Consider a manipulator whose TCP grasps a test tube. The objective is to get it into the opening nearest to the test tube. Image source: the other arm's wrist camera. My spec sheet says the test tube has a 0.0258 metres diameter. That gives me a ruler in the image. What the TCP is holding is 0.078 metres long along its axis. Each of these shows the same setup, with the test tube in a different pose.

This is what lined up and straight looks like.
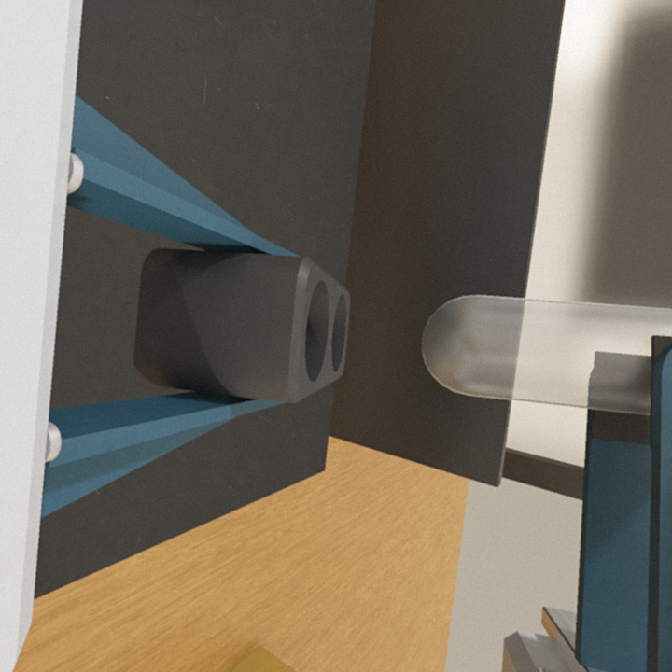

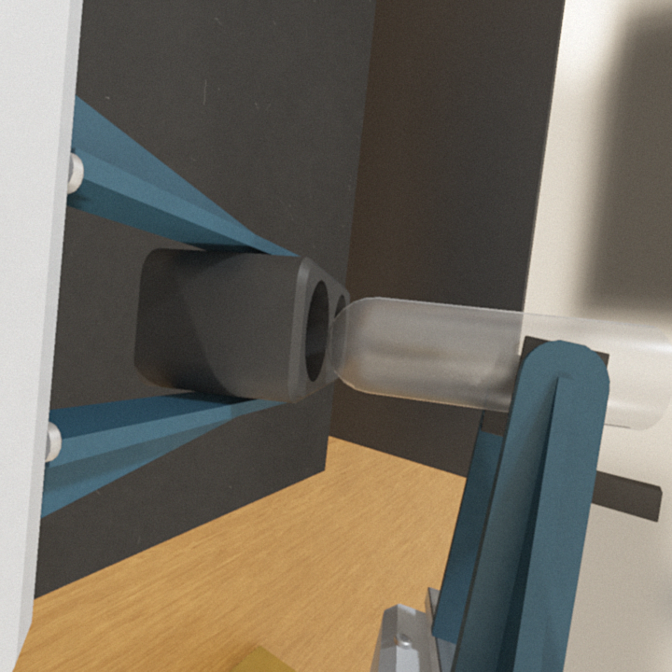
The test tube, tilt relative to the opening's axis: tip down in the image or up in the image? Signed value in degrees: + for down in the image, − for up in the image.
-2
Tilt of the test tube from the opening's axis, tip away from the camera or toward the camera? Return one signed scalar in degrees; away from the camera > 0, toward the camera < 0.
-1
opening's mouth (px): (318, 331)
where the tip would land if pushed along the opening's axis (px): (318, 338)

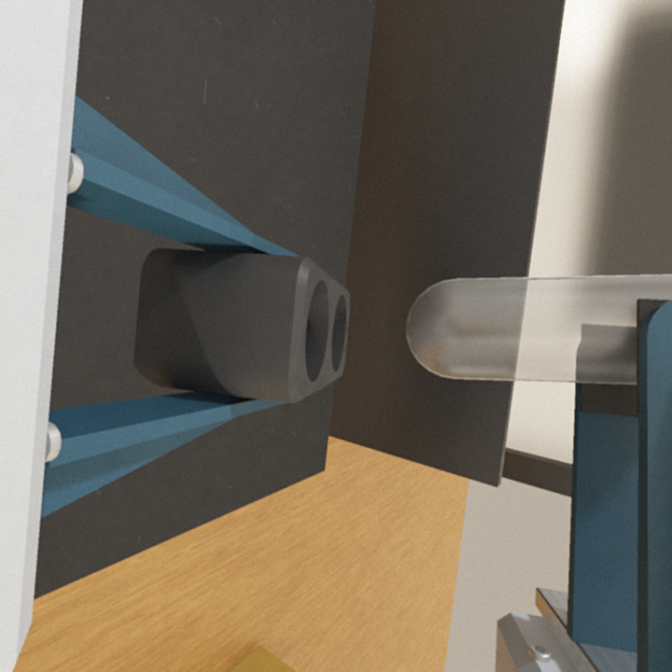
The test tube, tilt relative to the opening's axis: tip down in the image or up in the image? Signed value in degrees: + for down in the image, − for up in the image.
5
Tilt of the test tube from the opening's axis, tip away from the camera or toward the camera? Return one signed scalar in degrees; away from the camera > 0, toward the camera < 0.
3
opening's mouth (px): (318, 331)
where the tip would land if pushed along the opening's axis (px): (319, 321)

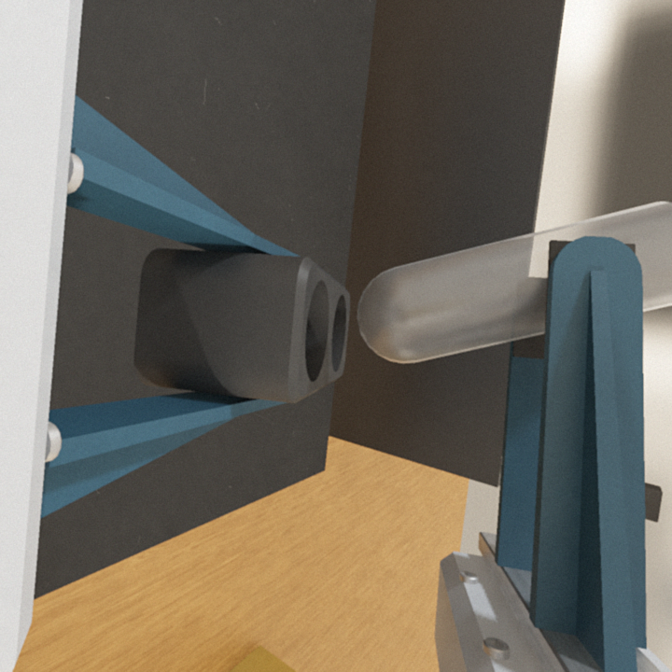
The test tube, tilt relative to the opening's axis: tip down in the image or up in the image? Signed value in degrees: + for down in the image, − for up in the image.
18
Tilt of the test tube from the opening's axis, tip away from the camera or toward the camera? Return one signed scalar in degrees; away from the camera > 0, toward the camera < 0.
-4
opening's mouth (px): (318, 331)
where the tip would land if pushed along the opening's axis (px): (319, 322)

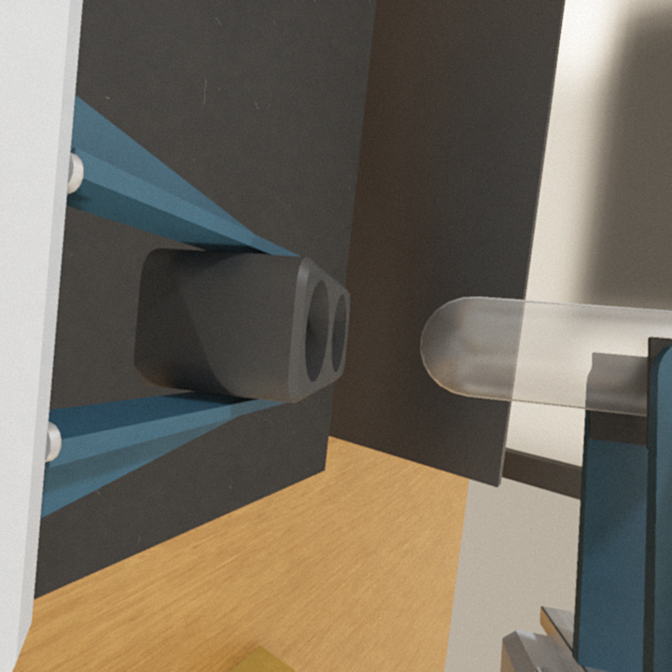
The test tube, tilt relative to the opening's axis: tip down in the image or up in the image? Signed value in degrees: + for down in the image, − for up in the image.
0
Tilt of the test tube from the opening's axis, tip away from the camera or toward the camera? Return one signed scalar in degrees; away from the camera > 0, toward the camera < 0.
0
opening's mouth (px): (318, 331)
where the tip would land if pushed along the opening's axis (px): (319, 332)

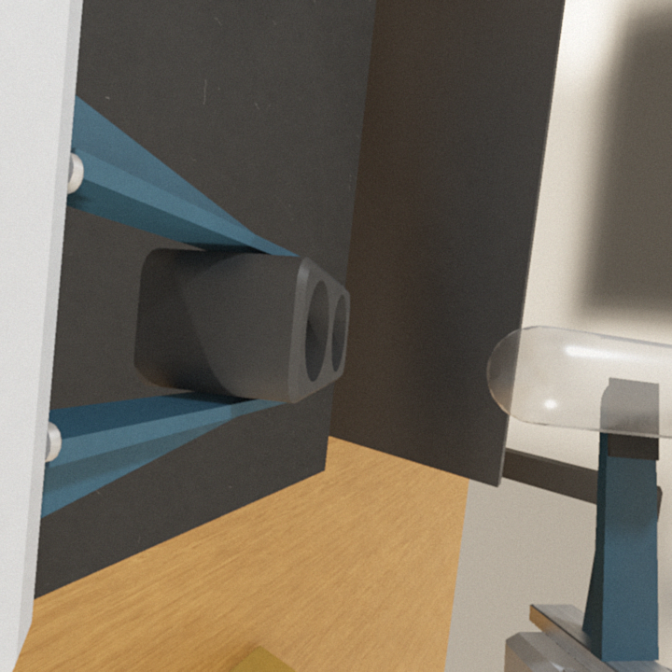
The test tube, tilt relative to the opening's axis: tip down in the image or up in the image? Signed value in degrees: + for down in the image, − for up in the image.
-2
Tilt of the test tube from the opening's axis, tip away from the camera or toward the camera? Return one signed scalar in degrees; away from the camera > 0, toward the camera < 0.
-20
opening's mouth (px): (318, 331)
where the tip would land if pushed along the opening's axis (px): (315, 351)

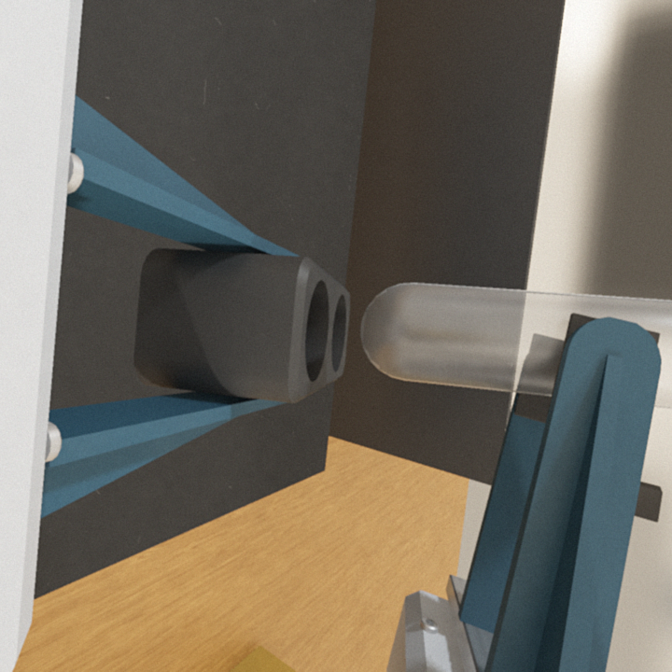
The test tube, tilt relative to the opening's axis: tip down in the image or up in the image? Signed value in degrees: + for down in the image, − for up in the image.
0
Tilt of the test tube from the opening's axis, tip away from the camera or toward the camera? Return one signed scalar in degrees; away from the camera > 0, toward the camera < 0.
0
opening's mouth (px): (318, 331)
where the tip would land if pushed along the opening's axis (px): (319, 323)

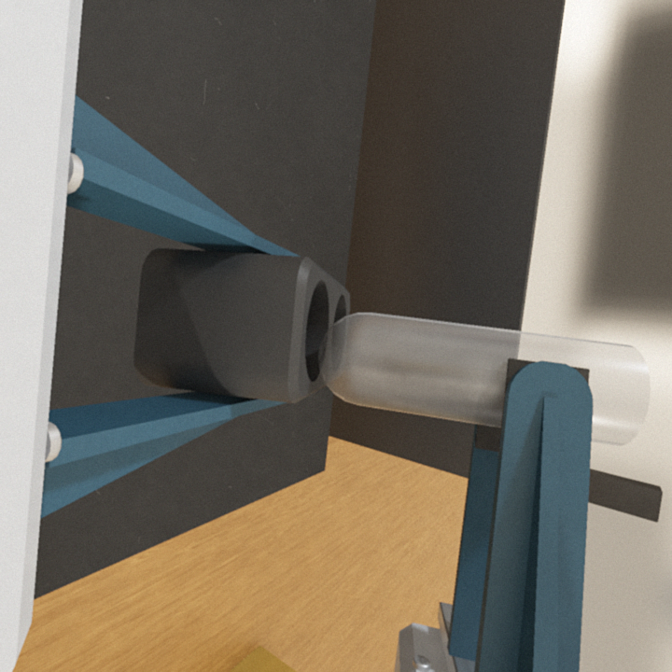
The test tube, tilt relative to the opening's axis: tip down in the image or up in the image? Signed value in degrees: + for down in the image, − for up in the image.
-2
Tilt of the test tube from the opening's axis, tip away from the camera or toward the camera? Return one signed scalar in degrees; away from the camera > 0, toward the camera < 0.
-1
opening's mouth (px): (318, 331)
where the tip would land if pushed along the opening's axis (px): (319, 352)
